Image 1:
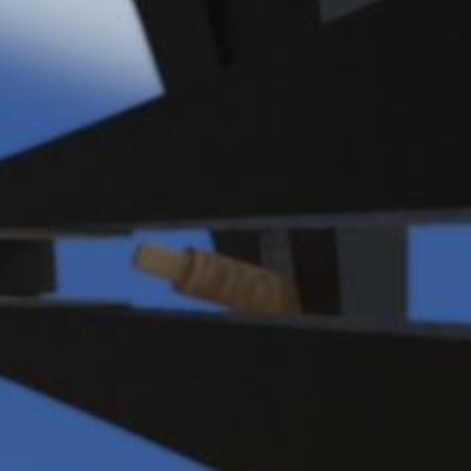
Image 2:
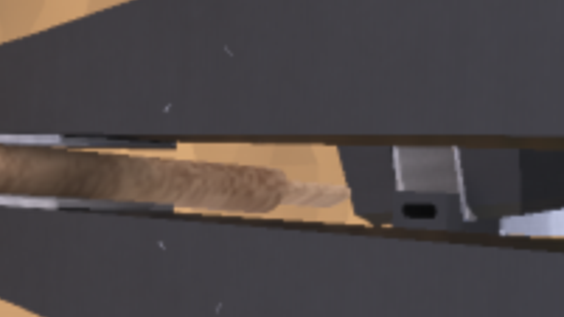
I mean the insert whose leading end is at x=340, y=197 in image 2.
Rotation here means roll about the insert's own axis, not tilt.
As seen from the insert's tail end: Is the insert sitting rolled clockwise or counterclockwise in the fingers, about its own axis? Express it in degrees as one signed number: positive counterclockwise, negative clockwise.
+20

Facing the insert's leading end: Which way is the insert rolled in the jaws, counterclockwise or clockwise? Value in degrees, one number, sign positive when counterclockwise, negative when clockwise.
-20

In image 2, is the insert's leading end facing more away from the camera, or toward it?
away

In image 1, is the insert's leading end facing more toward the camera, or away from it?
toward

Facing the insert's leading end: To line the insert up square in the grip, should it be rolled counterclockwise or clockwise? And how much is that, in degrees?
counterclockwise, 20 degrees
